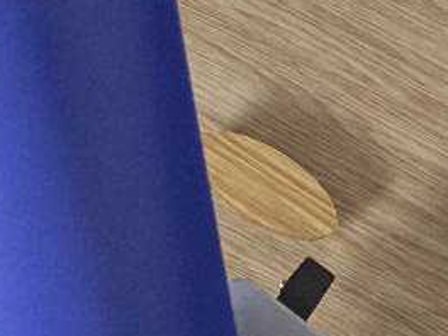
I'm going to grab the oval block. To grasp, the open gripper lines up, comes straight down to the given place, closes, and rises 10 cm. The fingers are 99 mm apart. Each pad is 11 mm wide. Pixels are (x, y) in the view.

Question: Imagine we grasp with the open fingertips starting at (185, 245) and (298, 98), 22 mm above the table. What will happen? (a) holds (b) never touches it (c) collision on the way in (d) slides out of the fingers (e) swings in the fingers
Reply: a
